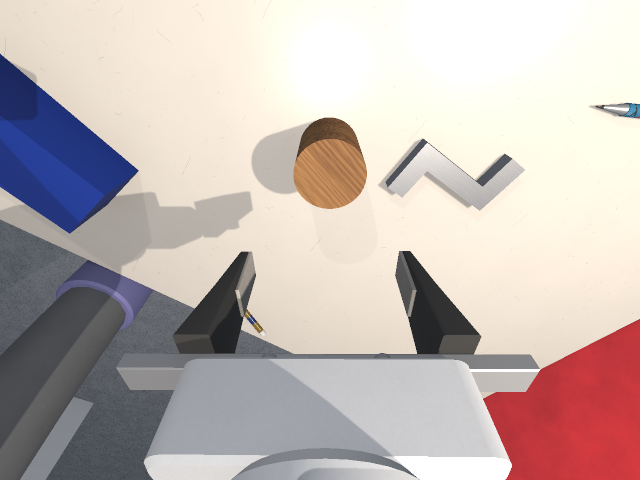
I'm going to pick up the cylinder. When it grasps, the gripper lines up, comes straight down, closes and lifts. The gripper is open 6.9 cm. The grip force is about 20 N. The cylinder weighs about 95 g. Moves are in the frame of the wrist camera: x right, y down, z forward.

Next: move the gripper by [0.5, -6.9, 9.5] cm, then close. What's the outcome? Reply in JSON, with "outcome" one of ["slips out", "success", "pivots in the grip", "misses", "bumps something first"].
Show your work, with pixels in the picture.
Open fingertips: [286, 168] and [372, 167]
Their height above the table: 4.8 cm
Way in: clear.
The fingers overlap it by 2.1 cm from their tips.
Width at the pads: 5.3 cm
Once gripped, the pads press on it head-on.
Weight: about 95 g
Center of mass: [329, 160], 0.2 cm horizontally from the middle of where it's gripped
The pads can hold that.
Answer: {"outcome": "success"}
